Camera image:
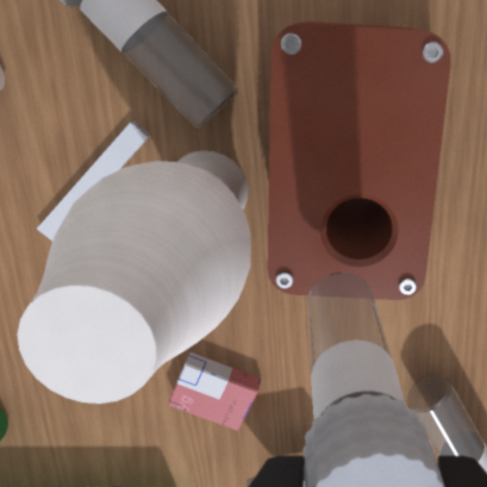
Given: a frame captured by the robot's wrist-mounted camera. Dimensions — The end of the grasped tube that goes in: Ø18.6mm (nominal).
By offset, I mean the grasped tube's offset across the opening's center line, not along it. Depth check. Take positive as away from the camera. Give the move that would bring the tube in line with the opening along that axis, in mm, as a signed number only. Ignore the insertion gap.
-13
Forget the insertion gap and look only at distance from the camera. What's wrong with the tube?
Too far from the camera.
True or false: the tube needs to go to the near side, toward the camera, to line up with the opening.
True
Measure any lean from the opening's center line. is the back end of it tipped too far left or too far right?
right
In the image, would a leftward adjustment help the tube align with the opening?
No
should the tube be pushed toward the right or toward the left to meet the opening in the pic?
toward the right
